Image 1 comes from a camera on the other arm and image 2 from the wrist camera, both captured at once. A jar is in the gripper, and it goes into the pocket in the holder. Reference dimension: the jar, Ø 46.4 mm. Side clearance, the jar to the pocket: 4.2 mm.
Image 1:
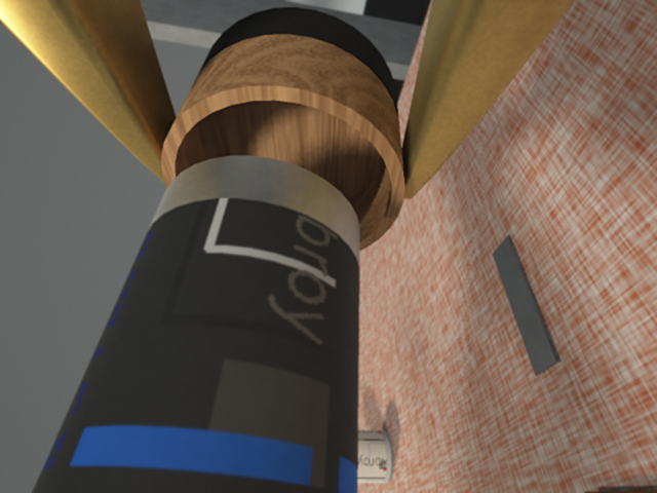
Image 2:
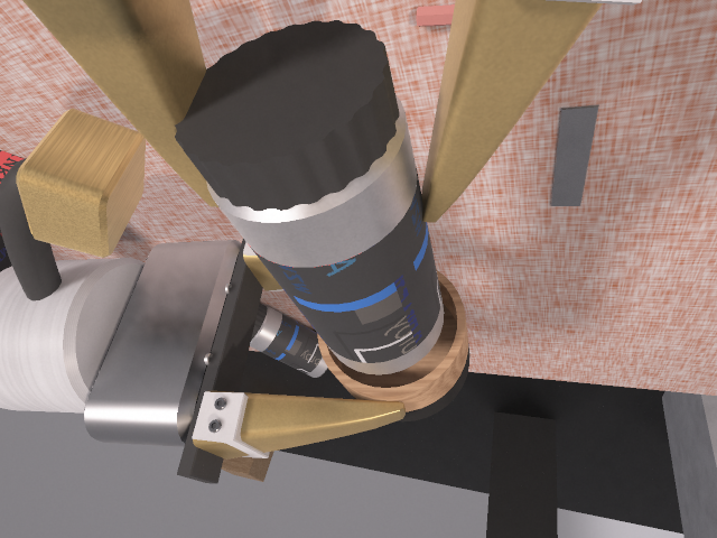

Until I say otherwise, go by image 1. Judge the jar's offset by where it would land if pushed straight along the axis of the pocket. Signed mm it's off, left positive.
3.4 mm
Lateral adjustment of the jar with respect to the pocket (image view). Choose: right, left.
Right
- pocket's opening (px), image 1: (284, 195)
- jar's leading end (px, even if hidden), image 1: (264, 225)
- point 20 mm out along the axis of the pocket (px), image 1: (273, 258)
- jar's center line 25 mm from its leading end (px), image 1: (244, 319)
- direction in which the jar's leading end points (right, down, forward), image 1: [0.06, -0.79, 0.62]
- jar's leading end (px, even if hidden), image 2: (383, 317)
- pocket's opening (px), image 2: (388, 321)
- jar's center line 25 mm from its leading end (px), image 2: (368, 284)
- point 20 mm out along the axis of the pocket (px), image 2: (378, 297)
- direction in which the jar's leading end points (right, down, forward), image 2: [0.25, 0.55, 0.80]
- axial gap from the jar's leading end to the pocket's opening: 10.3 mm
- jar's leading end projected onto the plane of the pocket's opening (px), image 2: (388, 329)
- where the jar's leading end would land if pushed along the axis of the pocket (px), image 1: (270, 195)
